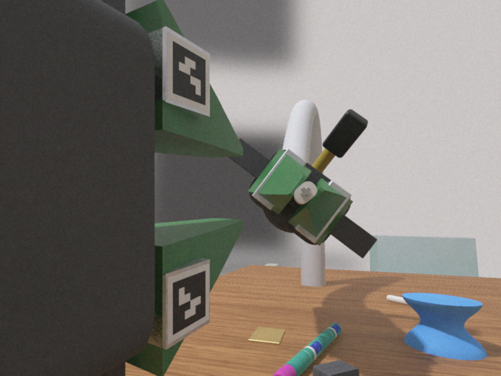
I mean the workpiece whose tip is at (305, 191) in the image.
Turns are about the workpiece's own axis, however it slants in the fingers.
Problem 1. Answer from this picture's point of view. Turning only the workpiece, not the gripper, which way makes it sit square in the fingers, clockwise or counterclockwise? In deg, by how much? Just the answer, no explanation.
11.9° counterclockwise
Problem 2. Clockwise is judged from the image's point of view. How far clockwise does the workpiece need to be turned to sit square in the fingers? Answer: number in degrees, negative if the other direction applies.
-11.9
